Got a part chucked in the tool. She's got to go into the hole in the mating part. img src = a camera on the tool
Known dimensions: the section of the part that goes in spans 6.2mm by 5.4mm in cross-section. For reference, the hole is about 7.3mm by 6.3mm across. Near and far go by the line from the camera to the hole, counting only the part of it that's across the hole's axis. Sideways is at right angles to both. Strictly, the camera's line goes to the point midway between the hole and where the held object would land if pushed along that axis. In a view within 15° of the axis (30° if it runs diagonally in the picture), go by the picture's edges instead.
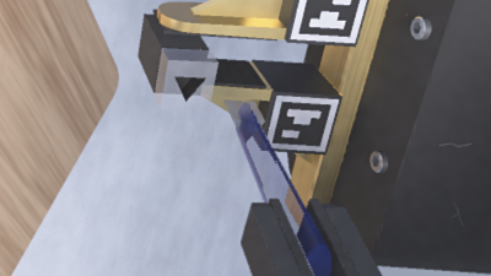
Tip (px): [237, 107]
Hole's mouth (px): [188, 85]
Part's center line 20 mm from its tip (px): [263, 163]
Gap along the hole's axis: 0.0112 m
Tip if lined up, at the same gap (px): [203, 111]
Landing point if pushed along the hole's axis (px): [221, 81]
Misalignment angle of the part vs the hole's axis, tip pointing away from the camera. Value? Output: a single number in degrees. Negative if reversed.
4
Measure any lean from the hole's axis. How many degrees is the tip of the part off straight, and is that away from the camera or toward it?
4°, away from the camera
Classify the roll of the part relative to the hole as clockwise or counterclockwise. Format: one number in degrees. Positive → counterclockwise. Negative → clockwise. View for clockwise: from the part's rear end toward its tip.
3
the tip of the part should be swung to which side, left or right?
left
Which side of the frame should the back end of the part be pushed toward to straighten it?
Right
